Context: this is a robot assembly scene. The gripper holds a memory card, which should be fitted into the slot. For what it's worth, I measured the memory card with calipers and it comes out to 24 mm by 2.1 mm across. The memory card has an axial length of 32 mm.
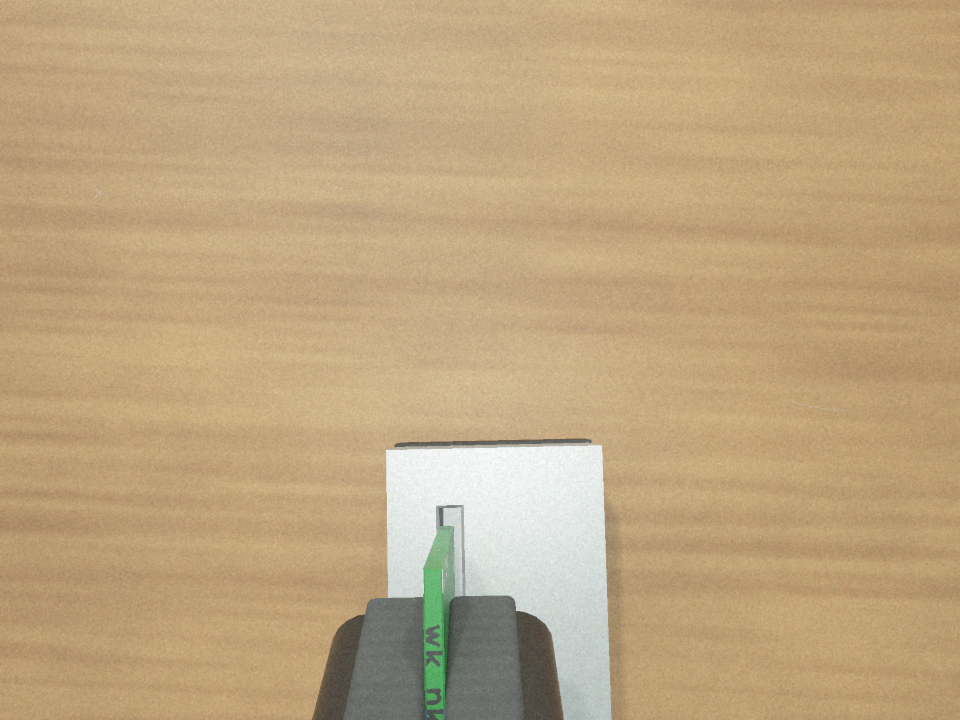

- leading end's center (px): (448, 609)
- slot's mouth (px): (451, 588)
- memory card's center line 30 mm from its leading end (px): (435, 680)
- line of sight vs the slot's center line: 12.3 degrees
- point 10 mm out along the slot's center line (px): (448, 603)
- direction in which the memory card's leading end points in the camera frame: [0.00, 0.07, 1.00]

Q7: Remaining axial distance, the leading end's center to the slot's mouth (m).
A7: Hard to tell from nearly end-on: about 0.0030 to 0.0160 m. A look from the side would help.
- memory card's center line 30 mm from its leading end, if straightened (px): (434, 679)
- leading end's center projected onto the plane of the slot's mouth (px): (451, 592)

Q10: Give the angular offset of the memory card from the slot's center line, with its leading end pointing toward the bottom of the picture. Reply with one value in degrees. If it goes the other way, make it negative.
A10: -0.2

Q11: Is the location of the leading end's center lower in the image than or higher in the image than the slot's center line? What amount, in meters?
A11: lower, 0.0005 m

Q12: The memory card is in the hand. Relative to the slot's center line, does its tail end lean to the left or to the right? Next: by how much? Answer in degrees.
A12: right, 0.2 degrees

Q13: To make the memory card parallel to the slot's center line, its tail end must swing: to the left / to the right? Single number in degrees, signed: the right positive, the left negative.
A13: -0.2
